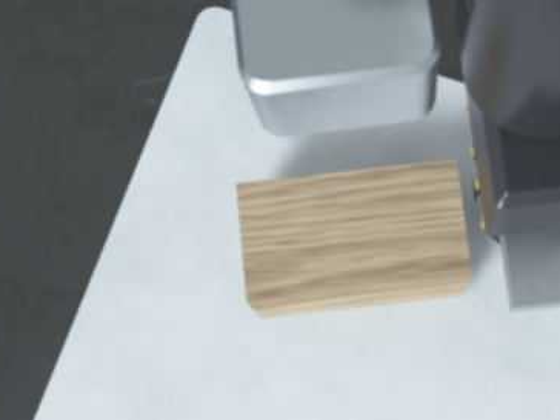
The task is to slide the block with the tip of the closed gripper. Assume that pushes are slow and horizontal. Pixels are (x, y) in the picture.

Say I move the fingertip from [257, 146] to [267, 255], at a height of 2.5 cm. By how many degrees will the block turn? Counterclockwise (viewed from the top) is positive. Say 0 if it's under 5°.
37

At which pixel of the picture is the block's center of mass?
[355, 241]

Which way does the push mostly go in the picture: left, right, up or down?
down
